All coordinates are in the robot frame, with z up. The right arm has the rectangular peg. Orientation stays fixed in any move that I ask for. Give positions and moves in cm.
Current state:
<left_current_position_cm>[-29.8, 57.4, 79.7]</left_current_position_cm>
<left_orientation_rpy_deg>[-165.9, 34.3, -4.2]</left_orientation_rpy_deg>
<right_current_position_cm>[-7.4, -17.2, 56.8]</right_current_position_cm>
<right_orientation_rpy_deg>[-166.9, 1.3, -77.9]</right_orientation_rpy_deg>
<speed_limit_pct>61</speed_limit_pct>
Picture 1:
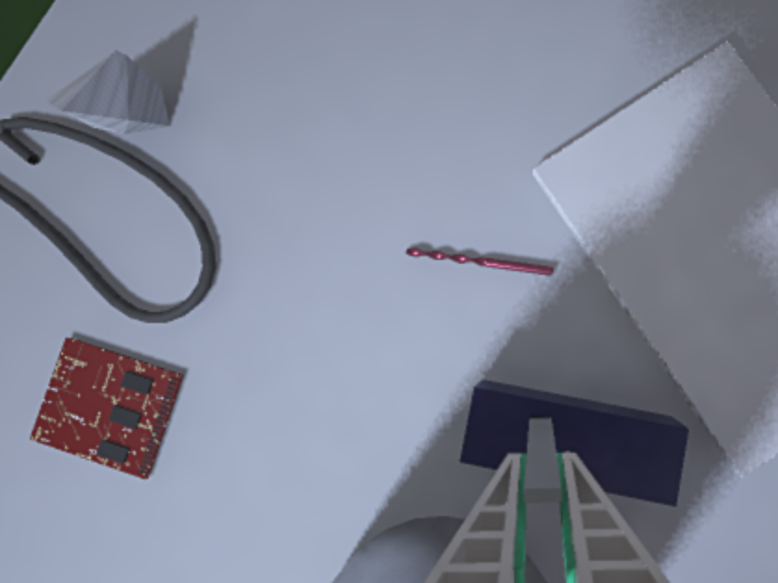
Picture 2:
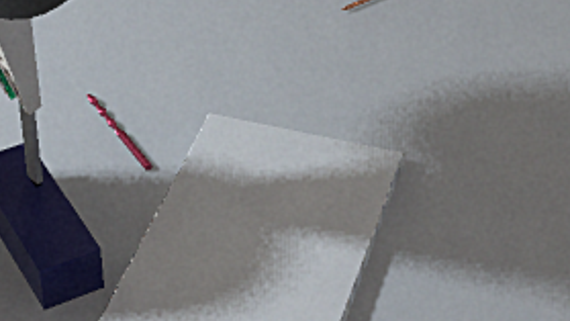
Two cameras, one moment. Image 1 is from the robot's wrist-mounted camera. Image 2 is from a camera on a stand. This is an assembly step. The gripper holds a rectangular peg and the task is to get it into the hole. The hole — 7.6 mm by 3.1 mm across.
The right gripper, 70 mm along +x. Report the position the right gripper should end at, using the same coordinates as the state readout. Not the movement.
[-0.4, -17.2, 56.8]
